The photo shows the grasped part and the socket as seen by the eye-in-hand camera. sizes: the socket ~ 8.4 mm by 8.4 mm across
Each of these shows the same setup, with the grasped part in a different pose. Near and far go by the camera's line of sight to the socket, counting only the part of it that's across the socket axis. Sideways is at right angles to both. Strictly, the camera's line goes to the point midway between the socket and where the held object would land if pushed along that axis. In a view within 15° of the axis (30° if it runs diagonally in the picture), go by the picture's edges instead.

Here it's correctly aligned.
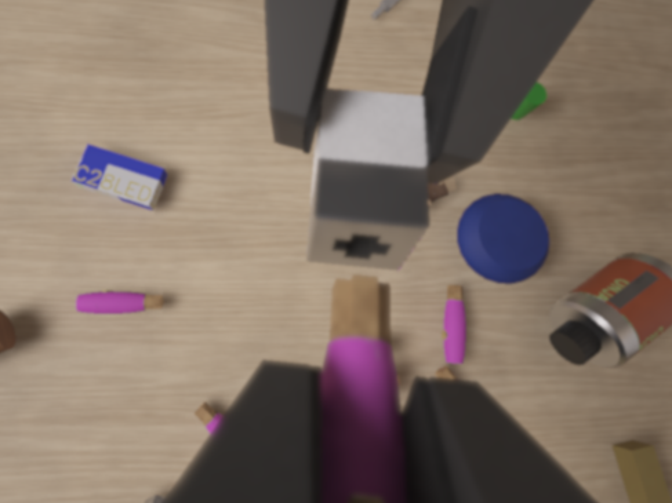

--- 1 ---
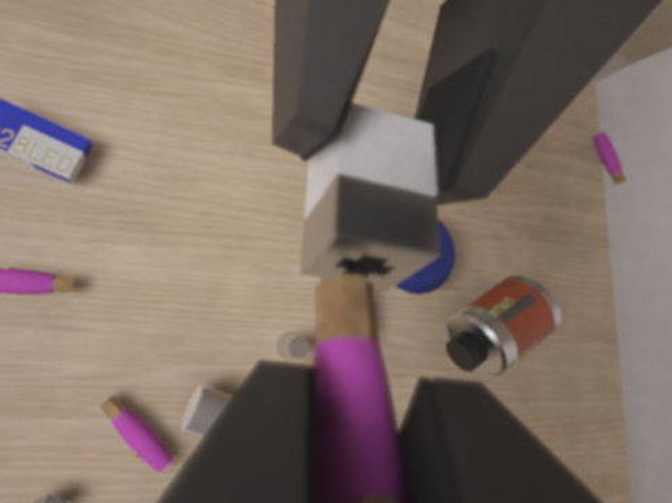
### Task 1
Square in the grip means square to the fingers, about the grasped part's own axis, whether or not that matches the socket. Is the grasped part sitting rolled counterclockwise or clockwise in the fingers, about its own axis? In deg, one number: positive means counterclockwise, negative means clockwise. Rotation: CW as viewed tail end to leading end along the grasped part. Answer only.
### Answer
-11.0
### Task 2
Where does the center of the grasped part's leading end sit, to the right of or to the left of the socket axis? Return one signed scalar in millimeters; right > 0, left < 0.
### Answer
-3.0
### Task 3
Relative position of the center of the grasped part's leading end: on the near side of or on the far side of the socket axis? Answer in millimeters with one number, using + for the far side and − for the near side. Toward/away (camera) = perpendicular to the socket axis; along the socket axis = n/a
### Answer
-1.5

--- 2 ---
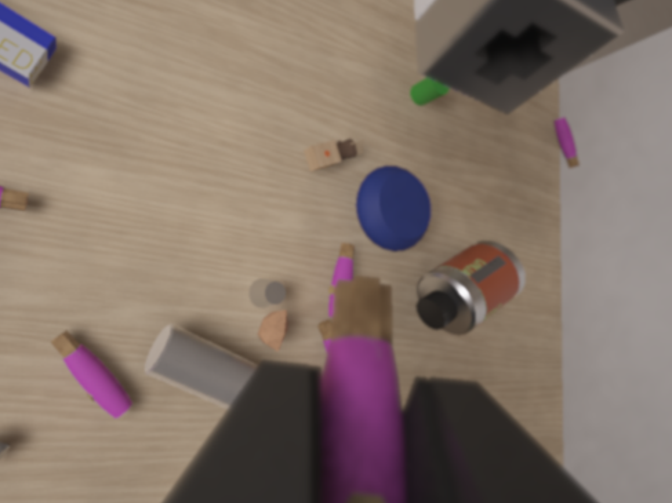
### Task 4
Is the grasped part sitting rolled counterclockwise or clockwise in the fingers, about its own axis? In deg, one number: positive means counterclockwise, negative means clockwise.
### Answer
0.0
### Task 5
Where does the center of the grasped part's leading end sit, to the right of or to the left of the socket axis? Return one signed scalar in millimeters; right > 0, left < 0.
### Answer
-20.2
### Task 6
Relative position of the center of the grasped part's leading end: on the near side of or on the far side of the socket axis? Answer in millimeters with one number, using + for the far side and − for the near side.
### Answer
17.1

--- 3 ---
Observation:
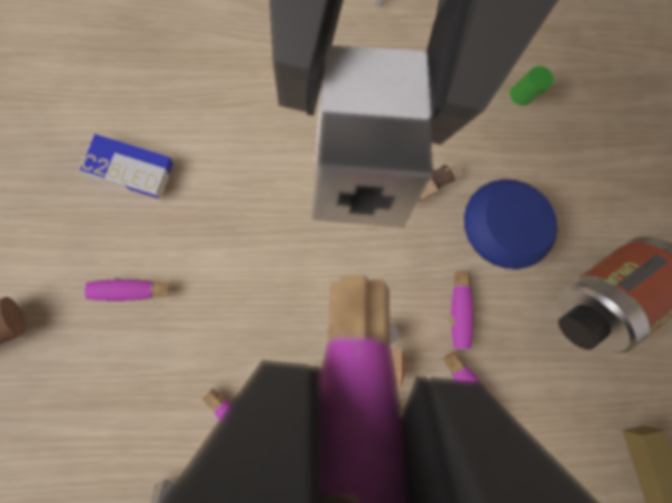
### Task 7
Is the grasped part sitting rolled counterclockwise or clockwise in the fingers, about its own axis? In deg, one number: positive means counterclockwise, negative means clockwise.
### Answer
25.1
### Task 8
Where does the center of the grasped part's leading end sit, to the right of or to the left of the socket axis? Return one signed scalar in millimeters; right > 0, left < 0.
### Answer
-0.6
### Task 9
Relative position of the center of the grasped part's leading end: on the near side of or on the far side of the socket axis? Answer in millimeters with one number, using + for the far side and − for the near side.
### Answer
2.4

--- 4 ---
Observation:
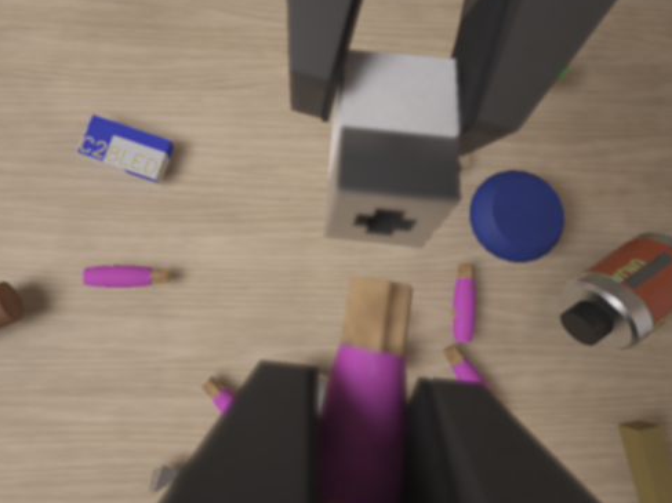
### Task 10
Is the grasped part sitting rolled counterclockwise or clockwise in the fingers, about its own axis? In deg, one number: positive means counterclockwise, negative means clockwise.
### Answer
22.7
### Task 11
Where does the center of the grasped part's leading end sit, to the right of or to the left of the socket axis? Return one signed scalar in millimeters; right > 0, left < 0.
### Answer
-0.1
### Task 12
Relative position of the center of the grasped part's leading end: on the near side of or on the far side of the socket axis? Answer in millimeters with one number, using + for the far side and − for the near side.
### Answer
-0.1

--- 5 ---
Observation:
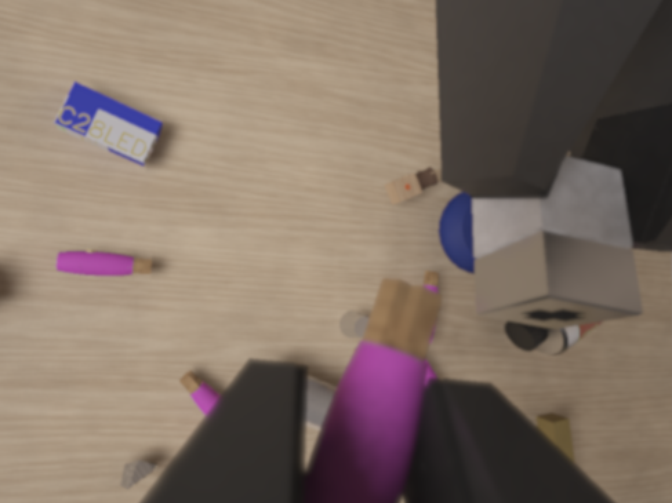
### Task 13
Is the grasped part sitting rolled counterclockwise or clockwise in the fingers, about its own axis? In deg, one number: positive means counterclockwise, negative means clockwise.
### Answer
-26.8
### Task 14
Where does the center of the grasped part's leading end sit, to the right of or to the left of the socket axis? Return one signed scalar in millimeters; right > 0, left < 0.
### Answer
-18.2
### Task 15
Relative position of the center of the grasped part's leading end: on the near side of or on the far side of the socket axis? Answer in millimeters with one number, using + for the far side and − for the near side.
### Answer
-18.7

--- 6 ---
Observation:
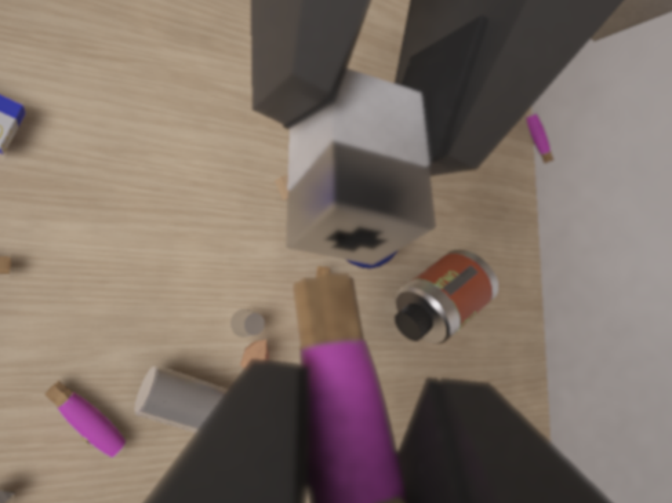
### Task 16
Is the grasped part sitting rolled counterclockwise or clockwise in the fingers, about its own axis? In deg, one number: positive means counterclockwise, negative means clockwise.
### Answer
-24.6
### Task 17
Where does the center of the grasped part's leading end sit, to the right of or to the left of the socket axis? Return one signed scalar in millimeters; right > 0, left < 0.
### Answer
-4.8
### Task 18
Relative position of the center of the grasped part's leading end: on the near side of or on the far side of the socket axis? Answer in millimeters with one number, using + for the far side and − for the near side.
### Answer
-0.9

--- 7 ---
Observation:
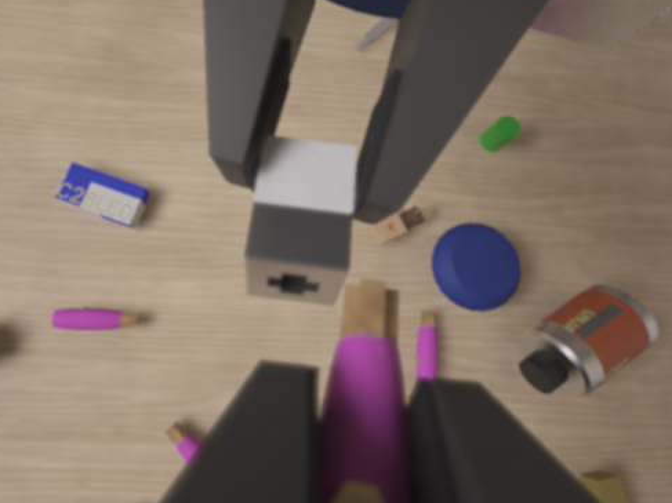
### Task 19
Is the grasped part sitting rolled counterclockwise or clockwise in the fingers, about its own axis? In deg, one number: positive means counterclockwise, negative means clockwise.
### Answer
7.3
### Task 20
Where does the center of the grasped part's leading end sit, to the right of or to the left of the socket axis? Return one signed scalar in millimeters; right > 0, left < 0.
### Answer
12.0
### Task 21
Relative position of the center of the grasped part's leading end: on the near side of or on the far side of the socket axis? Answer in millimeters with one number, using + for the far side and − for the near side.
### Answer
-3.6
